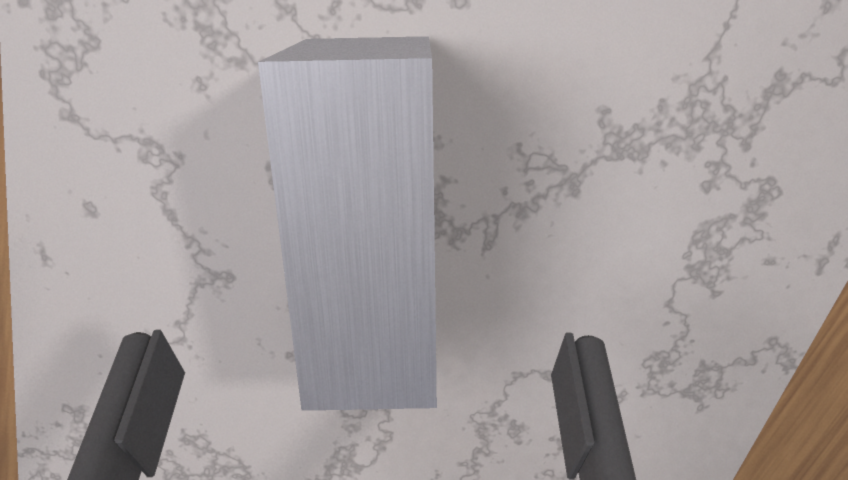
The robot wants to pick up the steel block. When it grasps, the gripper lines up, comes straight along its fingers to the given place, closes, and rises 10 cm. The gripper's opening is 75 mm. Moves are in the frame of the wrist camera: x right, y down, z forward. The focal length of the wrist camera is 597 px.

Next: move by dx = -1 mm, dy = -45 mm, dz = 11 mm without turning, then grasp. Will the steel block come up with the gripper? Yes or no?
Yes

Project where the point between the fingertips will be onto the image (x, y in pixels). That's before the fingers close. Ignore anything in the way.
(367, 135)

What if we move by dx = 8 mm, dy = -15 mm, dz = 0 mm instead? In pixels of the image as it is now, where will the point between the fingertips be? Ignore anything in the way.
(406, 274)

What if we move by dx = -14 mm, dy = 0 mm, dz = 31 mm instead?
(323, 329)

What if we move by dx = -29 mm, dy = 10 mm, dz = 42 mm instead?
(273, 358)

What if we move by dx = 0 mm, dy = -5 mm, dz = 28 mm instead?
(377, 308)

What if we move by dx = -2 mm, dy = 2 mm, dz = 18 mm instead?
(365, 347)

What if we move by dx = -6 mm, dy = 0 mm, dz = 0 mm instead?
(334, 352)

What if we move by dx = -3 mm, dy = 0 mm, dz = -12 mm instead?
(341, 365)

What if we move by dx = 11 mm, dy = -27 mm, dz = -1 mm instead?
(420, 212)
